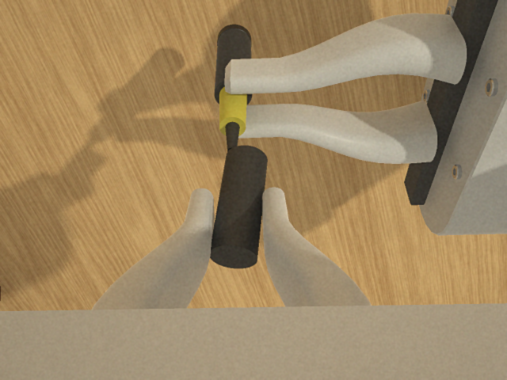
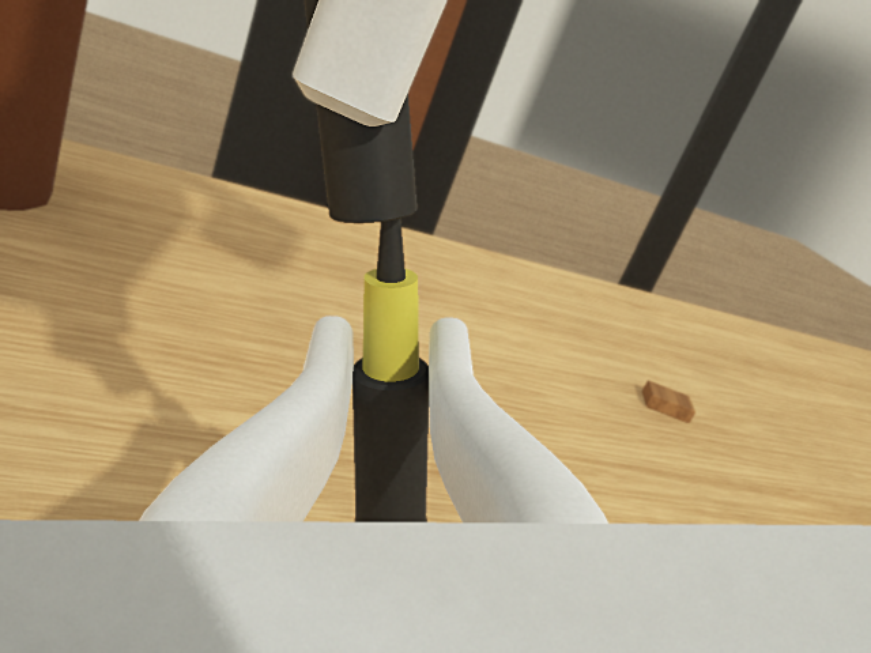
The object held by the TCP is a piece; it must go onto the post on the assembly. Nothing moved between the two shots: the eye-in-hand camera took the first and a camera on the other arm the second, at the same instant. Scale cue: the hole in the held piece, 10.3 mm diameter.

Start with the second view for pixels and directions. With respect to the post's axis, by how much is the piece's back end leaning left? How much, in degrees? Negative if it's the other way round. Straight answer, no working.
+4.9
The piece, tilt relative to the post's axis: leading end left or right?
right
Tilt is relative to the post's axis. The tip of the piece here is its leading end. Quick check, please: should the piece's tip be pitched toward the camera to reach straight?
No
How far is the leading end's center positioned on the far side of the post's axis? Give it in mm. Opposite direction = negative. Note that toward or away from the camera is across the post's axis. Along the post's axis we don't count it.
-4.3
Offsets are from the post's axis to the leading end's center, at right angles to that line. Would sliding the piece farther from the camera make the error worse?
No
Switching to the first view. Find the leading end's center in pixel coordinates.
[246, 158]
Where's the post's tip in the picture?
[232, 151]
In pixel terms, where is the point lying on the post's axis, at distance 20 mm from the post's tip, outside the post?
[230, 201]
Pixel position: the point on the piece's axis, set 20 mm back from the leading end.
[239, 212]
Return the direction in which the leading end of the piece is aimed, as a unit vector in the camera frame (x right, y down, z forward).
[0.10, -0.81, 0.58]
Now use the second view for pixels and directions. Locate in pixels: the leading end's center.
[373, 213]
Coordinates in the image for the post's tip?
[390, 211]
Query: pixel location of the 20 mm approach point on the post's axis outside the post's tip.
[390, 75]
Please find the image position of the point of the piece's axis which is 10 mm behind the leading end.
[366, 144]
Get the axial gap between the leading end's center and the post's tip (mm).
1.1
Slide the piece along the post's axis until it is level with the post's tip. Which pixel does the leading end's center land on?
[373, 220]
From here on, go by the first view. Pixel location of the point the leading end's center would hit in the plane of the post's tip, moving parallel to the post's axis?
[246, 156]
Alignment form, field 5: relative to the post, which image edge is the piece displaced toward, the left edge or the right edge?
Right edge
